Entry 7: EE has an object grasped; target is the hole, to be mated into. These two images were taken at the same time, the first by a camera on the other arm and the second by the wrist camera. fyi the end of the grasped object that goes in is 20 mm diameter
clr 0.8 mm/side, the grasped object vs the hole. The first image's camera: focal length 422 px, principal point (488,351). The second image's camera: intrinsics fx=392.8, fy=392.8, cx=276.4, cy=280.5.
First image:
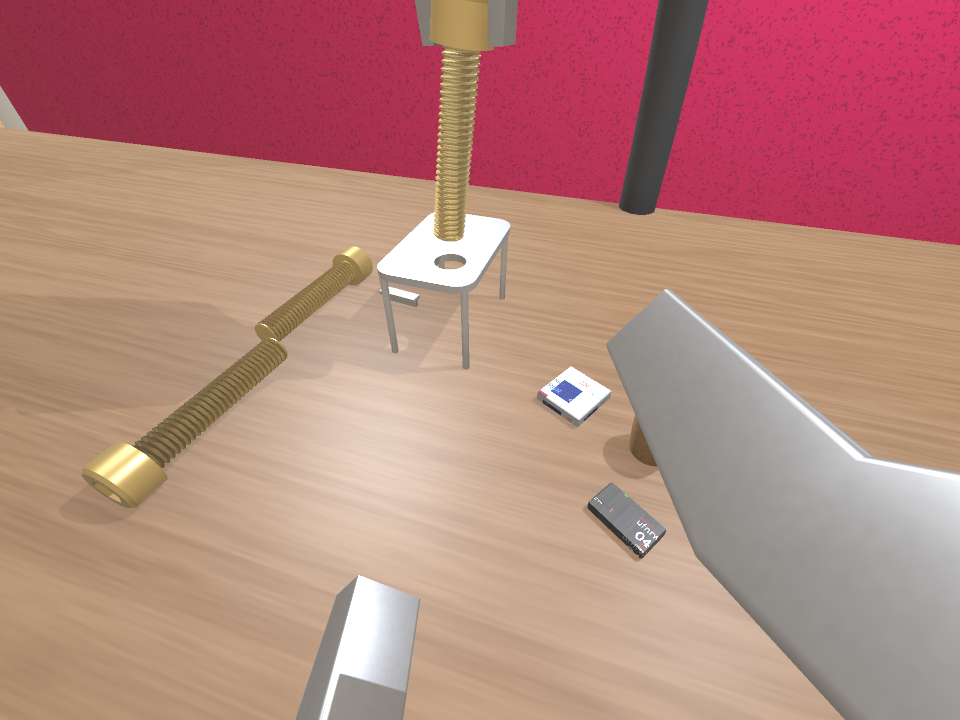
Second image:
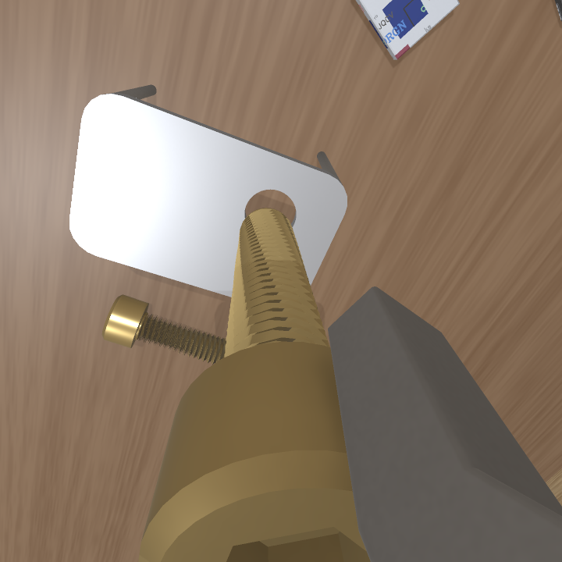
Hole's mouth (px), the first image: (450,261)
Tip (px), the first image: (448,234)
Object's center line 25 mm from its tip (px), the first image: (451,196)
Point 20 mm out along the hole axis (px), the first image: (449,233)
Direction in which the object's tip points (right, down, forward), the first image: [-0.13, 0.73, 0.67]
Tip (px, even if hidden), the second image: (266,232)
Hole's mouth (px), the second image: (270,214)
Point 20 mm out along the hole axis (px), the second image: (270,233)
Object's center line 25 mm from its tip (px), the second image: (268,255)
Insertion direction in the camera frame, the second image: [-0.01, -0.49, 0.87]
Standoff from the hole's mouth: 18.5 mm
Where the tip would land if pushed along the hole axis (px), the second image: (266,215)
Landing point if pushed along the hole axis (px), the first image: (449,260)

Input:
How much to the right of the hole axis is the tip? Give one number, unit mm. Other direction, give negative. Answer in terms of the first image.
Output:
-0.2

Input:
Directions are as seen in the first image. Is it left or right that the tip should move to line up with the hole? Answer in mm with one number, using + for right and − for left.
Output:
0.2

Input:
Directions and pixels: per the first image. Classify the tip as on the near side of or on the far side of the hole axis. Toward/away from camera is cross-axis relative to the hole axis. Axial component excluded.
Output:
Far side

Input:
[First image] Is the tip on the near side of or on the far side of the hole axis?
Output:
Far side

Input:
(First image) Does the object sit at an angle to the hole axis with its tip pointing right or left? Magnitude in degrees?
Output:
6° left

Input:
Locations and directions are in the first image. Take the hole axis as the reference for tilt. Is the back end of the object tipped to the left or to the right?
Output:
right

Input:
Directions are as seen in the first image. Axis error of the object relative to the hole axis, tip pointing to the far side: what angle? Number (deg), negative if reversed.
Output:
3

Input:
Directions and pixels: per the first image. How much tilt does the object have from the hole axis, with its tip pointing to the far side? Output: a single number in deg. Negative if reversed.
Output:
3
